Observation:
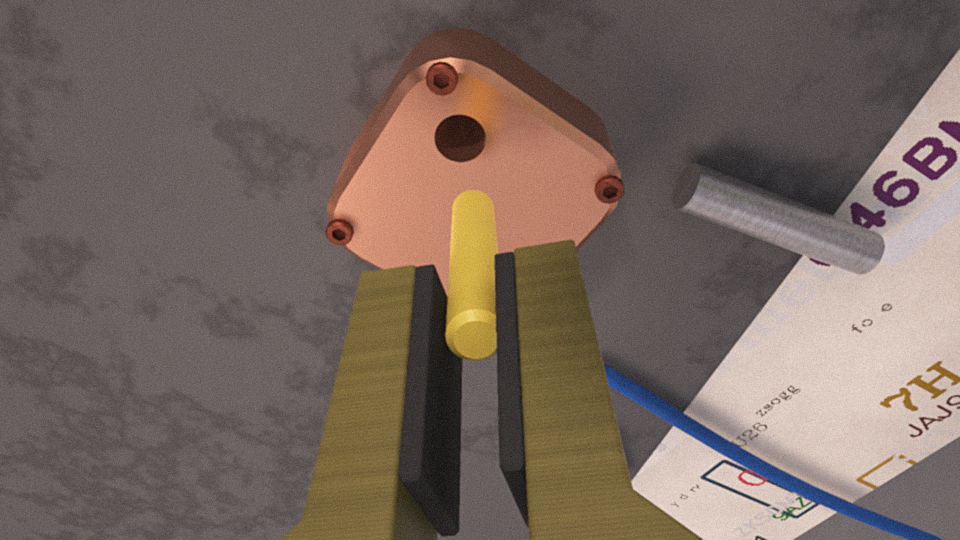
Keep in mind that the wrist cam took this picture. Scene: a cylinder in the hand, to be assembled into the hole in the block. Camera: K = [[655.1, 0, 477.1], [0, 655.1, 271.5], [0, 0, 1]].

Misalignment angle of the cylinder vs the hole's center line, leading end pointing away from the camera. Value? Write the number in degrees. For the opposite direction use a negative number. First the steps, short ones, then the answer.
Leading end at (473, 207)
30 mm back along its center line: (474, 285)
If it were straight, that would be at (466, 317)
The difference has a component of 30.3 px closer to the camera
At about 5.56 px/mm, that's 30.3 / 5.56 = 5.4 mm
Its tail end leans asin(5.4 / 30) = 10° that way, so its leading end points farther from the camera
So: 10
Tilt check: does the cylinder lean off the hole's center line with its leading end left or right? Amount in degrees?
1 degree left
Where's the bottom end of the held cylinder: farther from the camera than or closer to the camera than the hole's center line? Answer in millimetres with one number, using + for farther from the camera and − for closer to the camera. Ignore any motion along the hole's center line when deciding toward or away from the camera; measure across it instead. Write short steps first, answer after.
Leading end at (473, 207), hole at (460, 138)
Gap along the axis ≈ 13.0 mm
Pushed straight in, it lands at (475, 172)
Its miss has a component of 31.9 px farther from the camera
Scale that way ≈ 4.75 px/mm
Offset = 31.9 / 4.75 = 6.7 mm
So: 6.7
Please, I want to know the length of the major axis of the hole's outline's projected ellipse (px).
52
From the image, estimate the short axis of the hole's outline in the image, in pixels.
47
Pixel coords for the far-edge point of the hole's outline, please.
(458, 162)
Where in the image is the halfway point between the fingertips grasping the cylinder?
(477, 295)
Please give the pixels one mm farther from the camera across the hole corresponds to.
4.9
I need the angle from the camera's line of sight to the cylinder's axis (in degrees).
21
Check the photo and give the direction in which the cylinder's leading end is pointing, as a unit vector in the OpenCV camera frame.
[-0.01, -0.45, 0.89]
